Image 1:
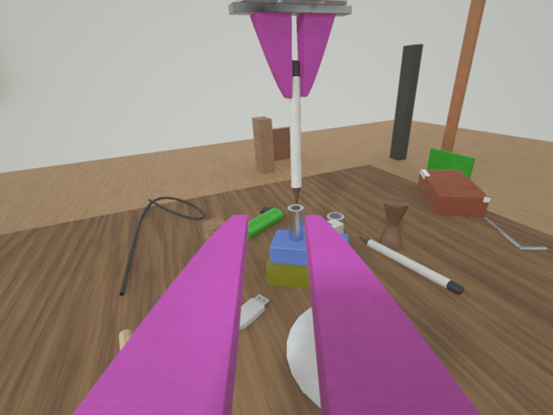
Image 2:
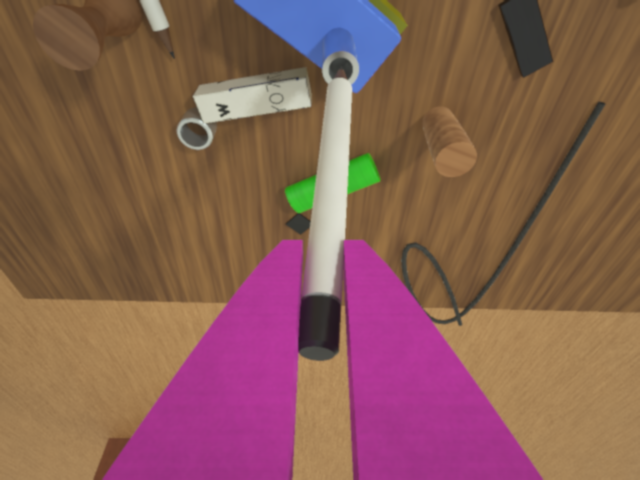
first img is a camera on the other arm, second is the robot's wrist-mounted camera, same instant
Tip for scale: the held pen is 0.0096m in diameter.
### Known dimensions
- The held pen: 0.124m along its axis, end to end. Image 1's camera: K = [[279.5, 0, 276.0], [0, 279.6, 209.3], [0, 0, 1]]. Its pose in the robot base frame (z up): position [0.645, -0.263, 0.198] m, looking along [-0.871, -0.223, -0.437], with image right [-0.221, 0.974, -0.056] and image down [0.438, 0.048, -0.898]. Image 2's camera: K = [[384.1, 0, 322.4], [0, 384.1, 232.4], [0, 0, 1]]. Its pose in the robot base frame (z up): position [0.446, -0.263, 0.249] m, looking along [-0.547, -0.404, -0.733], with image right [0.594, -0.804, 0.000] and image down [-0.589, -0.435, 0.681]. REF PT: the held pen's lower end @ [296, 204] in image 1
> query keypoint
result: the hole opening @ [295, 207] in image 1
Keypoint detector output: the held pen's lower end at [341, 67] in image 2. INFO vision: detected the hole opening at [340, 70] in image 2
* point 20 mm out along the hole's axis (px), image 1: [295, 188]
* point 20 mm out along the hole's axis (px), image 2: [342, 88]
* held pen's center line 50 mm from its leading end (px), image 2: [335, 140]
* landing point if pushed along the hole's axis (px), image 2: [341, 63]
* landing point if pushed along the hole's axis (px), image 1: [296, 208]
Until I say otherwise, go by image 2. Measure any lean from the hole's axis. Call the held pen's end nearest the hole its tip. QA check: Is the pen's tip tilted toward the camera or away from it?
The tip is tilted 7° toward the camera.
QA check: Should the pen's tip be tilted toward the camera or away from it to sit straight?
The tip should be tilted 7° away from the camera.
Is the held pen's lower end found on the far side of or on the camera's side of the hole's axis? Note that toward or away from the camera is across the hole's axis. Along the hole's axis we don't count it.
camera's side
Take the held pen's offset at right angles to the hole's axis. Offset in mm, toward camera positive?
3.0 mm
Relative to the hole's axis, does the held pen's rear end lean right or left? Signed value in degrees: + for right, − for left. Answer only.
-5
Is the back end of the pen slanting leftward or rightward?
It slants leftward.
